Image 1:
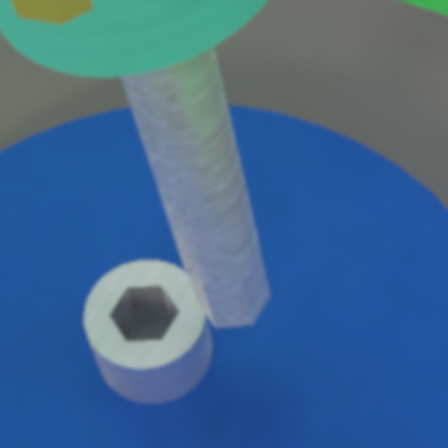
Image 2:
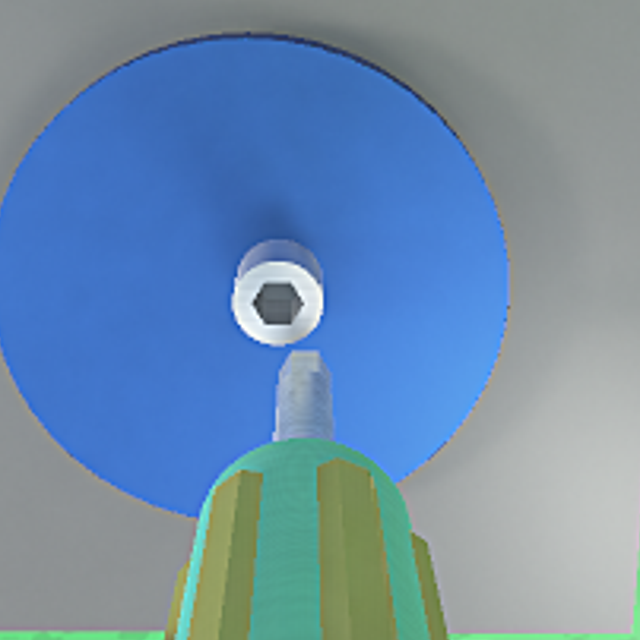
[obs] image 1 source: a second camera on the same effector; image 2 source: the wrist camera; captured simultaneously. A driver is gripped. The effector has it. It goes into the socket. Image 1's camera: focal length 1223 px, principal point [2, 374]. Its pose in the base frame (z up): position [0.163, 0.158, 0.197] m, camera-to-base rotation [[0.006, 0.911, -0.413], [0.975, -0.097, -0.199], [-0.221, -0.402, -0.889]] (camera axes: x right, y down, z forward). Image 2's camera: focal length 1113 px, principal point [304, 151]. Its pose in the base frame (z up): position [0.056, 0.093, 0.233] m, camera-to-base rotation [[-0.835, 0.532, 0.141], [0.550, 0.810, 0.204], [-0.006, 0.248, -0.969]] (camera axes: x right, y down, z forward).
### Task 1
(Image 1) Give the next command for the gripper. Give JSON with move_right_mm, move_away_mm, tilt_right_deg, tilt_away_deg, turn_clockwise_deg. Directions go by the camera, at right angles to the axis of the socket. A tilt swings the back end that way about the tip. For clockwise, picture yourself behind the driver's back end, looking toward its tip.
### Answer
{"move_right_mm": -10.3, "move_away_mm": 2.9, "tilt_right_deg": 4, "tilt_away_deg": -4, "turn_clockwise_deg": 0}
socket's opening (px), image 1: [144, 313]
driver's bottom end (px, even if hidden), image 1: [234, 301]
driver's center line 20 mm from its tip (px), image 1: [205, 200]
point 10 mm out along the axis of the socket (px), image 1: [133, 273]
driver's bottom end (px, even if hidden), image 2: [304, 372]
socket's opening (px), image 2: [277, 303]
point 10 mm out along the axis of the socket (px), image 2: [275, 328]
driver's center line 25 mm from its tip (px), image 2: [304, 436]
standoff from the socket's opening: 4.2 mm
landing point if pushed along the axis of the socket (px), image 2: [304, 360]
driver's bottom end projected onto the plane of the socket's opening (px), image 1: [236, 317]
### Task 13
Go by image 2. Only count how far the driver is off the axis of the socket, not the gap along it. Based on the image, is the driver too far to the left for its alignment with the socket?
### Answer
No
